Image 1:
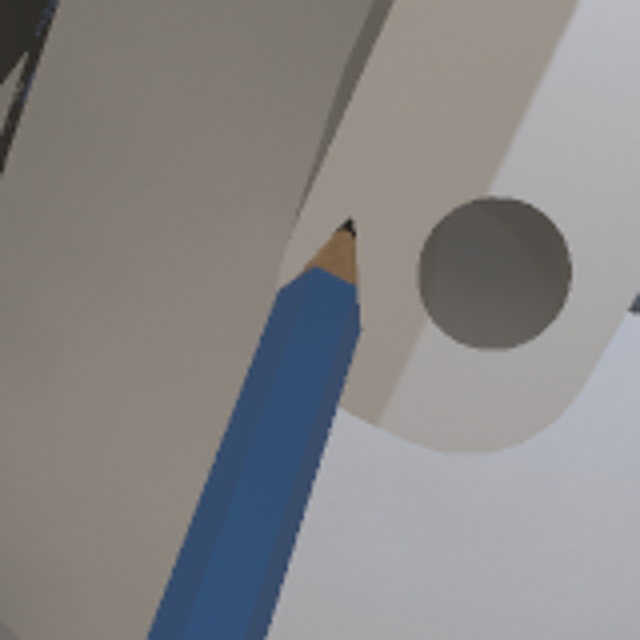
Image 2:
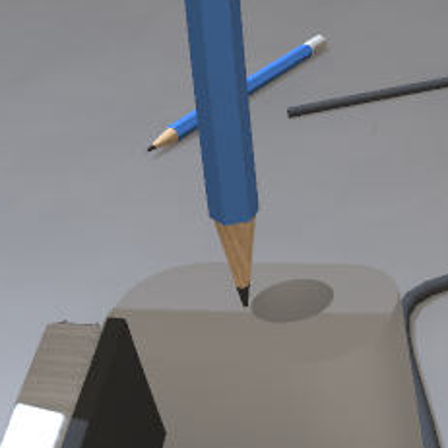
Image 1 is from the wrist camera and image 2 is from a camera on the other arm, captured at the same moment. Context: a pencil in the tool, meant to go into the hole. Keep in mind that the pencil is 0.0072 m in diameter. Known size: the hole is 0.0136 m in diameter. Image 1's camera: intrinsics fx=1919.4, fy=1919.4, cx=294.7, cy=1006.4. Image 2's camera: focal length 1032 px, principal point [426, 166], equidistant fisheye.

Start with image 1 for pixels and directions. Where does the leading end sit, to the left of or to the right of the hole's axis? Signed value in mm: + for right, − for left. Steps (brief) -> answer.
Leading end at [350, 222], hole at [494, 275]
Gap along the axis ≈ 7.4 mm
Pushed straight in, it lands at [358, 192]
Its miss has a component of 148.5 px left
Scale that way ≈ 11.39 px/mm
Offset = 148.5 / 11.39 = 13.0 mm
So: -13.0
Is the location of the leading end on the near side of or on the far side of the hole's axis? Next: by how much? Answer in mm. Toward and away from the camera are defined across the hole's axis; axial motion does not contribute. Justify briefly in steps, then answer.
Image 1: leading end at [350, 222], hole at [494, 275]
Image 2: leading end at [245, 306], hole at [292, 300]
Let g be the gap along the axis, d the offset away from image 1's camera, and s the offset to the right in image 1
s ≈ -13.0 mm
In image 1 it looks -3.3 mm out along the axis: 0.35 g + 0.93 d + 0.09 s = -3.3
In image 2 it looks 0.5 mm out along the axis: 0.87 g - 0.07 d + 0.48 s = 0.5
Solving: g = 7.3 mm, d = -5.1 mm
So: 5.1 mm to the near side
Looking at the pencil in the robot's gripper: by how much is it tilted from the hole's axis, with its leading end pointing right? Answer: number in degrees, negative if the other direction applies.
3
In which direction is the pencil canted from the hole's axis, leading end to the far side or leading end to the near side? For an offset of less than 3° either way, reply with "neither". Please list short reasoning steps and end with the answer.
Leading end at [350, 222]
50 mm back along its center line: [235, 556]
If it were straight, that would be at [277, 498]
The difference has a component of 65.9 px to the far side
At about 13.78 px/mm, that's 65.9 / 13.78 = 4.8 mm
Its back end leans asin(4.8 / 50) = 6° that way, so its leading end points to the near side
So: Near side
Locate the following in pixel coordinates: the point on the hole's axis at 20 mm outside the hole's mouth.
[484, 369]
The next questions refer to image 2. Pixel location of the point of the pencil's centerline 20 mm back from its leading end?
[230, 183]
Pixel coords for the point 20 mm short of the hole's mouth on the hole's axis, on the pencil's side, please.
[269, 187]
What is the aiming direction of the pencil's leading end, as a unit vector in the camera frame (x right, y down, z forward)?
[0.02, 0.90, 0.43]
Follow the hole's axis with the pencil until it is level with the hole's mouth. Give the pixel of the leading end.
[255, 347]
